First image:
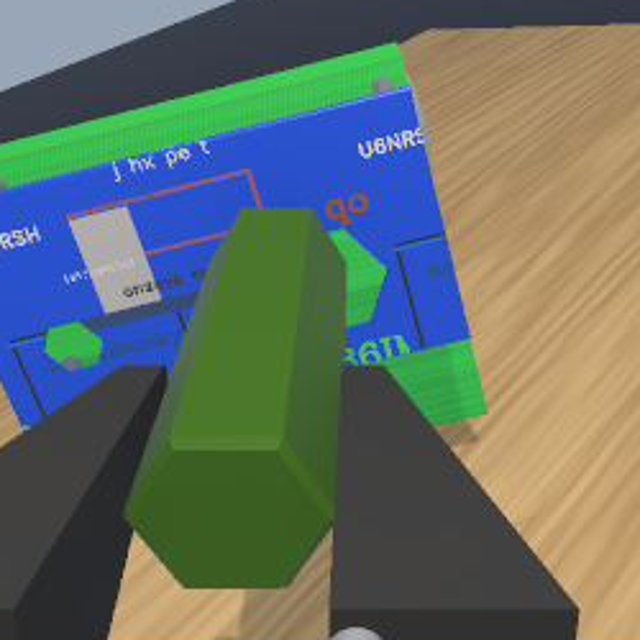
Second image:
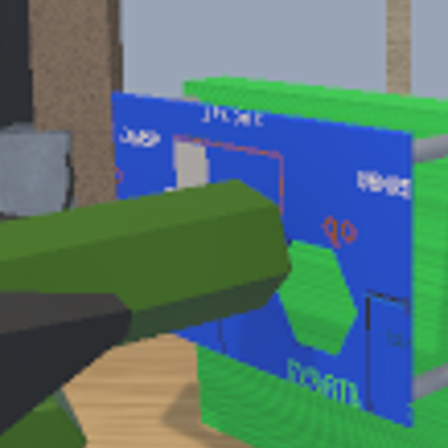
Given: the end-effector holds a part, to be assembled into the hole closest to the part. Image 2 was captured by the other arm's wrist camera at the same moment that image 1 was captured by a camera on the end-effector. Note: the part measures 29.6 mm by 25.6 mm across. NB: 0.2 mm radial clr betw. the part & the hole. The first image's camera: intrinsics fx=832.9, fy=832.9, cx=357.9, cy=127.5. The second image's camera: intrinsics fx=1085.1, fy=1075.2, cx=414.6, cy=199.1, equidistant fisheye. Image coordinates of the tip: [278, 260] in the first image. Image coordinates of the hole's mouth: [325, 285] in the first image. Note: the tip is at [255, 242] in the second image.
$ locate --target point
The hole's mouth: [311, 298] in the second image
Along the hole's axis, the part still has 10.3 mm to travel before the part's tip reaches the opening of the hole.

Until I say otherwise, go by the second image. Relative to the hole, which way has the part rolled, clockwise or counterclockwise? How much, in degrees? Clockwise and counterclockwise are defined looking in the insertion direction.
clockwise, 14 degrees
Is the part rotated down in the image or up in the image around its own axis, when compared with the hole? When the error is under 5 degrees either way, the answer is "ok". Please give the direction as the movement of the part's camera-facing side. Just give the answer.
down
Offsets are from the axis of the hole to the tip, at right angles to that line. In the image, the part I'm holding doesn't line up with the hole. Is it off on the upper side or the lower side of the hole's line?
upper
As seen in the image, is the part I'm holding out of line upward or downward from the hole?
upward
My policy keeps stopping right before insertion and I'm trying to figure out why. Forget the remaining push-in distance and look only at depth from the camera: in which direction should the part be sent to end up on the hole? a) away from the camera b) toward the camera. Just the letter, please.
b
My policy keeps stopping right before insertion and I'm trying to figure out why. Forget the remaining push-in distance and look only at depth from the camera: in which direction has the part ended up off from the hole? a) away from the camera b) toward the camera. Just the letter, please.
a
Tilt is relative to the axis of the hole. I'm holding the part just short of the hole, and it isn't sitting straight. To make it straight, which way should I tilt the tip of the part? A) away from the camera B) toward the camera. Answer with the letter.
A
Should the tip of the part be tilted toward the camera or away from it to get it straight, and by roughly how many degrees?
Away from the camera, 3°
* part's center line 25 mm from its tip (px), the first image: [266, 323]
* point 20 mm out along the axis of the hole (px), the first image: [326, 332]
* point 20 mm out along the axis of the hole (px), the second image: [243, 319]
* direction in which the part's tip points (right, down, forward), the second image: [0.71, -0.16, 0.69]
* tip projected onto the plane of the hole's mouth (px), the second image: [289, 233]
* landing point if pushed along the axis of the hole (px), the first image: [280, 239]
